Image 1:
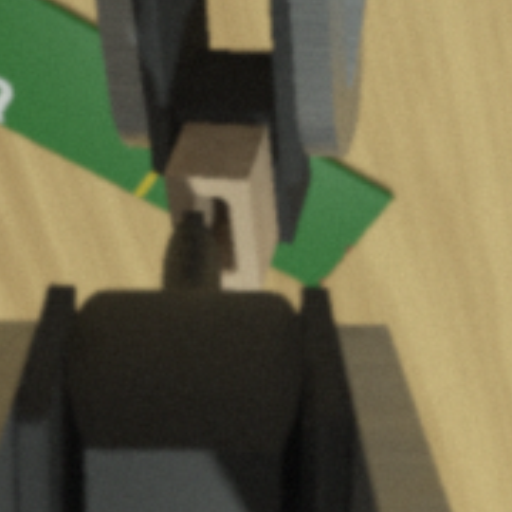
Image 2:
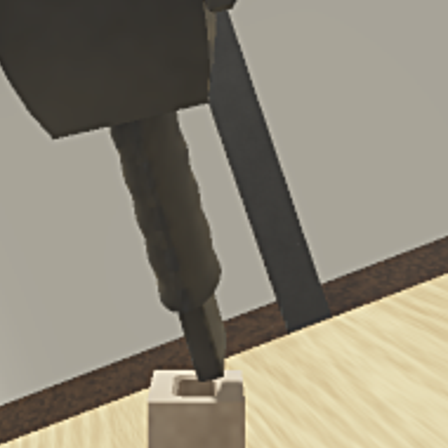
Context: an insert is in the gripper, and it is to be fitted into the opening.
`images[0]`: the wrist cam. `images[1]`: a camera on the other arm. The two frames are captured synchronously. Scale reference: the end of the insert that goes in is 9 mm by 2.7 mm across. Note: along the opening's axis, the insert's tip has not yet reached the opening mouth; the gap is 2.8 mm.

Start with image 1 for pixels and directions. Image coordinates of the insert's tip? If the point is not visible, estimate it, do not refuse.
[192, 248]
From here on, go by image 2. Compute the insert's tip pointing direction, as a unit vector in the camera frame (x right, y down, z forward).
[0.25, 0.88, 0.40]
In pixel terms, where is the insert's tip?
[212, 358]
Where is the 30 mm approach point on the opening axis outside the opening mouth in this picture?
[196, 83]
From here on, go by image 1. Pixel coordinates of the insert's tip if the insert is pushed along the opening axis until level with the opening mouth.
[198, 232]
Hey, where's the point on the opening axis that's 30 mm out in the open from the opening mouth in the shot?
[140, 438]
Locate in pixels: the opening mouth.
[213, 236]
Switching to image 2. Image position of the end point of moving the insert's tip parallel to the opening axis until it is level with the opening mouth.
[212, 385]
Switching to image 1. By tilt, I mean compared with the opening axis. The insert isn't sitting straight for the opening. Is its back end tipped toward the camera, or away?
Toward
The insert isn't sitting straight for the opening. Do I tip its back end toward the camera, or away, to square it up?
Away
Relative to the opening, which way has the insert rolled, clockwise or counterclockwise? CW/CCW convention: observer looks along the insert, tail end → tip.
clockwise
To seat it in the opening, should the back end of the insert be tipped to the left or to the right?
left
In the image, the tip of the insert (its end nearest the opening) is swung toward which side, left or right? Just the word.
left
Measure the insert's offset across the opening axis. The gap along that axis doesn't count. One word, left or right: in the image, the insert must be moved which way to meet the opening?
right
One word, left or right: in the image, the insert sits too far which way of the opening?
left
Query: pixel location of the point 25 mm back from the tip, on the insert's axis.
[189, 347]
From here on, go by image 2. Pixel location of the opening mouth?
[197, 385]
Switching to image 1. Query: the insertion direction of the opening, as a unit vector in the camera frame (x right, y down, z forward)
[0.24, -0.56, 0.79]
